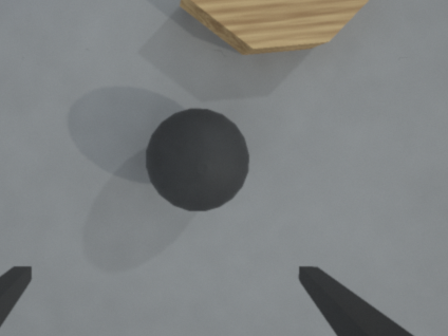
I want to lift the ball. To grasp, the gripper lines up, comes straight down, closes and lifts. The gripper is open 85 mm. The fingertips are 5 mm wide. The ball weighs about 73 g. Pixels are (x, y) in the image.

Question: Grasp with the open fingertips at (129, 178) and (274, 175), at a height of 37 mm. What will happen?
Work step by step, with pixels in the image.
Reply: Way in: clear.
The fingers overlap it by 24 mm from their tips.
Width at the pads: 57 mm
Once gripped, the pads press on it about 20° from head-on.
Weight: about 73 g
Center of mass: (196, 159), 10 mm horizontally from the middle of where it's gripped
The pads can hold that.
Answer: It's held firmly, and lifts cleanly.
